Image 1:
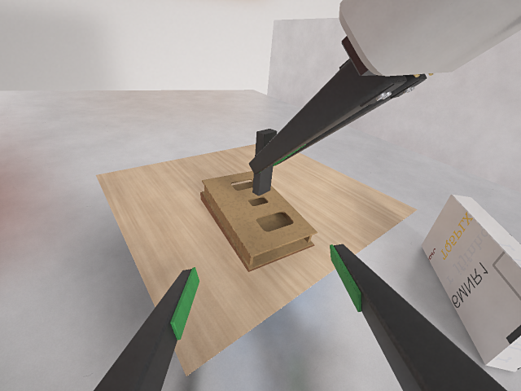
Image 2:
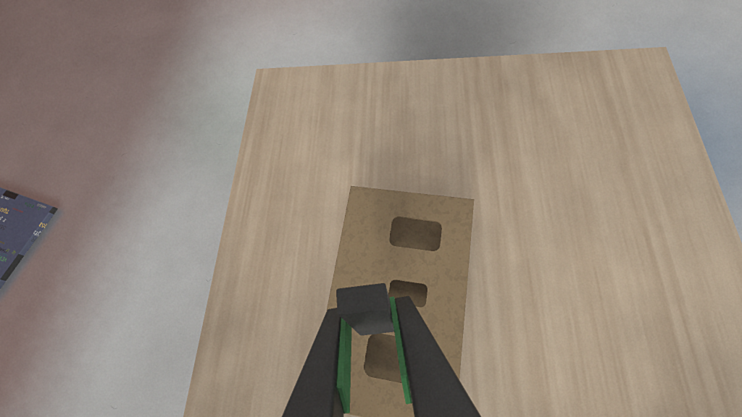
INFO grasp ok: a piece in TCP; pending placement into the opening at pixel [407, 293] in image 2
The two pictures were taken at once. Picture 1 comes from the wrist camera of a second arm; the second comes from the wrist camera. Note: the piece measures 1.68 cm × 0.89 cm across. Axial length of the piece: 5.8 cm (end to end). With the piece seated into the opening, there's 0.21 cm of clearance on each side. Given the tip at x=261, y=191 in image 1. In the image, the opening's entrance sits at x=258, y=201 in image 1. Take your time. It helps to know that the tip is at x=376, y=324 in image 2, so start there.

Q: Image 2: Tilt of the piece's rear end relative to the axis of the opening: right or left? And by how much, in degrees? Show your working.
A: Tip at x=376, y=324
50 mm back along its center line: x=364, y=303
If it were straight, that would be at x=361, y=317
The difference has a component of 2.5 px right
At about 2.86 px/mm, that's 2.5 / 2.86 = 0.9 mm
Its rear end leans asin(0.9 / 50) = 1° that way, so its tip points left
Answer: 1 degree right
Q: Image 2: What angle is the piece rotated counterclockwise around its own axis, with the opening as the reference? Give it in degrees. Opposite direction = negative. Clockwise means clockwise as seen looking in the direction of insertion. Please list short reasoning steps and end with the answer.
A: Across its tip, its midline runs from x=358, y=326 to x=394, y=321
Matched to the opening, that would run from x=358, y=321 to x=394, y=327
So it's rolled about 16° counterclockwise
Answer: 16
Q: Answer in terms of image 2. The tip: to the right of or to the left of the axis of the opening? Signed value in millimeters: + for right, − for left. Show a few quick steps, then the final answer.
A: Tip at x=376, y=324, opening at x=407, y=293
Gap along the axis ≈ 29.1 mm
Pushed straight in, it lands at x=381, y=326
Its miss has a component of 26.8 px left
Scale that way ≈ 1.83 px/mm
Offset = 26.8 / 1.83 = 14.6 mm
Answer: -14.6
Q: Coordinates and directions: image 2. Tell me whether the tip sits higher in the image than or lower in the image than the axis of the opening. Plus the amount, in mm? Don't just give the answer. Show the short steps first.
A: Tip at x=376, y=324, opening at x=407, y=293
Gap along the axis ≈ 29.1 mm
Pushed straight in, it lands at x=381, y=326
Its miss has a component of 33.2 px toward the bottom of the picture
Scale that way ≈ 1.89 px/mm
Offset = 33.2 / 1.89 = 17.6 mm
Answer: 17.6 mm lower
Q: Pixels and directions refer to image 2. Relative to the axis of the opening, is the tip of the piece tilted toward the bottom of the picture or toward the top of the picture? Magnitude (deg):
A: 5 degrees down
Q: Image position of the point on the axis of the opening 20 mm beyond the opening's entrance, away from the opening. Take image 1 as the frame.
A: x=260, y=186
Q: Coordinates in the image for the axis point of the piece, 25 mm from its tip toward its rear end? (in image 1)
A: x=263, y=167
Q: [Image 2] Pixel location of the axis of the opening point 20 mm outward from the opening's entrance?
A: x=406, y=288
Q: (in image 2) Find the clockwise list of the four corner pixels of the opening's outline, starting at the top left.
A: x=390, y=278, x=428, y=284, x=425, y=308, x=387, y=301
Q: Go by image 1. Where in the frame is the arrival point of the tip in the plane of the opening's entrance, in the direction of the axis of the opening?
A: x=257, y=214
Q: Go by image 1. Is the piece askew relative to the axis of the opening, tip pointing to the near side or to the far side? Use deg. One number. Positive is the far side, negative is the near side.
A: -5
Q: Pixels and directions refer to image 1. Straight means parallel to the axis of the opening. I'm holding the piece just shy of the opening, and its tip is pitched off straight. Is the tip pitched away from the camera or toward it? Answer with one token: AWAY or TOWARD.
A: TOWARD
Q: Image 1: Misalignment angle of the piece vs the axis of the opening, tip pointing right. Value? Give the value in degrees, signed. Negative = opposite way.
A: 3
